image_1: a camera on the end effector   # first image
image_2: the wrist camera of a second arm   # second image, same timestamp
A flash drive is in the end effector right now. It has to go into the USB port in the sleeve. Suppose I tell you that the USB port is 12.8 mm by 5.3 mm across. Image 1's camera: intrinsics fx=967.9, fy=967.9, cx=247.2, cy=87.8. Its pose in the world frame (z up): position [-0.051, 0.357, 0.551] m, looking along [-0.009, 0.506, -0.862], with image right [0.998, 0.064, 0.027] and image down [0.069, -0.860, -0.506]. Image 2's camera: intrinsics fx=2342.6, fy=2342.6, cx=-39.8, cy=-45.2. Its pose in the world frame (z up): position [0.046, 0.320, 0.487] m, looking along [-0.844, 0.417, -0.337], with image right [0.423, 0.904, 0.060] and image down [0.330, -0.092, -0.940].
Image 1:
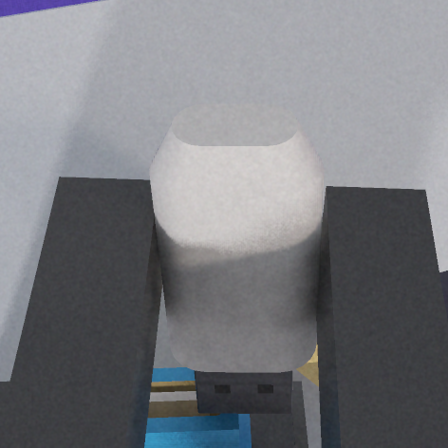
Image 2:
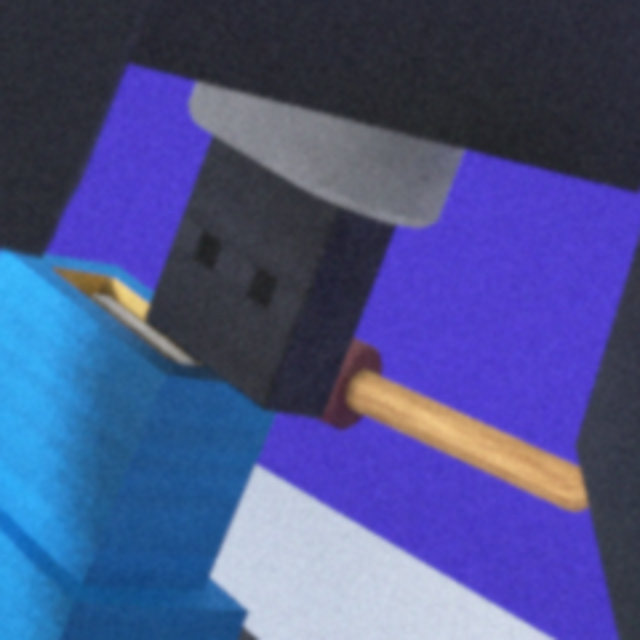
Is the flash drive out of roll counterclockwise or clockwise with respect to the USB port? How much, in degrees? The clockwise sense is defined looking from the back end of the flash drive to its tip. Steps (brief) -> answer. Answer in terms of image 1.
Across its tip, its midline runs from (198, 398) to (291, 399)
Matched to the USB port, that would run from (198, 401) to (291, 396)
So it's rolled about 4° clockwise
So: 4° clockwise

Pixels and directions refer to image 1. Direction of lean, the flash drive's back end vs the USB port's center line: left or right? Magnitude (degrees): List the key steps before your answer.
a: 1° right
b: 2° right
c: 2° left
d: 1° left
Tip at (245, 399)
30 mm back along its center line: (239, 243)
If it were straight, that would be at (247, 243)
The difference has a component of 8.4 px left
At about 9.17 px/mm, that's 8.4 / 9.17 = 0.9 mm
Its back end leans asin(0.9 / 30) = 2° that way, so its tip points right
So: c

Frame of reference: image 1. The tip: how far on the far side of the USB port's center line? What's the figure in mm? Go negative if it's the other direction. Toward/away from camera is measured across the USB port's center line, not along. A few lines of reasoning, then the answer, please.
Image 1: tip at (245, 399), USB port at (172, 398)
Image 2: tip at (229, 369), USB port at (139, 316)
Let g be the gap along the axis, d the offset away from image 1's camera, and s the offset to the right in image 1
s ≈ 9.4 mm
In image 1 it looks -0.9 mm out along the axis: 0.54 g + 0.84 d - 0.06 s = -0.9
In image 2 it looks -0.8 mm out along the axis: 0.97 g + 0.18 d - 0.18 s = -0.8
Solving: g = 1.1 mm, d = -1.1 mm
So: -1.1
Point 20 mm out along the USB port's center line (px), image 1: (165, 302)
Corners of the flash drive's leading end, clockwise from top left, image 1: (199, 383), (291, 384), (292, 415), (197, 414)
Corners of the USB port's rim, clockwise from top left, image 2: (46, 265), (111, 276), (237, 370), (170, 361)
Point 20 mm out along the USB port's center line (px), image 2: (263, 4)
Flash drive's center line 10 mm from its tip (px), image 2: (292, 203)
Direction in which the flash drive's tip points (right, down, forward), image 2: [-0.33, 0.94, 0.12]
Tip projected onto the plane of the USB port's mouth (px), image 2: (221, 389)
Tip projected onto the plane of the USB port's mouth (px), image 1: (245, 404)

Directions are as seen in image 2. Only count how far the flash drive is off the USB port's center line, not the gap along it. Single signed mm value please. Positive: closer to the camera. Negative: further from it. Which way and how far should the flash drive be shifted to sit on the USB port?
-7.5
